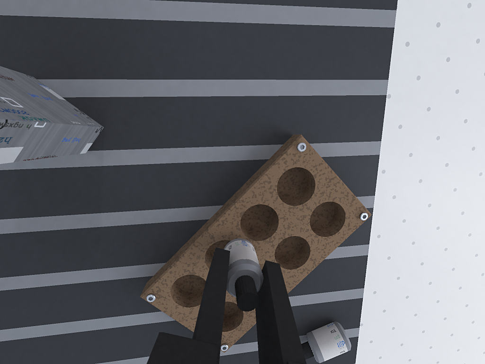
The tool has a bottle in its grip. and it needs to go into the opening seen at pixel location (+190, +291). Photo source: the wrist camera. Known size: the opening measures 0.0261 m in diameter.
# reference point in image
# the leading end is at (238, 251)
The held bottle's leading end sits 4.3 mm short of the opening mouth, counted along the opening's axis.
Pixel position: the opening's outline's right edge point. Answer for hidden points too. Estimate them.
(209, 290)

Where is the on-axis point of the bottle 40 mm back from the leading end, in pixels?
(247, 297)

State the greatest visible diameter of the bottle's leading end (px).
25 px

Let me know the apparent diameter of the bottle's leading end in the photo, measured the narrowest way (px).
22 px

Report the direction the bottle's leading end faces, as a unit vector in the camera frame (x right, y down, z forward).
[-0.12, -0.21, 0.97]

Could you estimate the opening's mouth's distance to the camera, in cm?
16.6 cm

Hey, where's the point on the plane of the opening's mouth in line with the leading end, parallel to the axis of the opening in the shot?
(238, 247)

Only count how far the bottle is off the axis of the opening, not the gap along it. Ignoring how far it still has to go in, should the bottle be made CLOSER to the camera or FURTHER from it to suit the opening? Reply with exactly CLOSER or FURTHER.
FURTHER

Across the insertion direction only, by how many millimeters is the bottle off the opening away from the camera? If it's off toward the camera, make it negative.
-32.5 mm

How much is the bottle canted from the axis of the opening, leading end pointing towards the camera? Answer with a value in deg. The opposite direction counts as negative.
0

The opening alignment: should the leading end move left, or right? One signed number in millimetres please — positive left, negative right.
31.6

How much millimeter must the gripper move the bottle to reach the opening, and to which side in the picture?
31.6 mm to the left
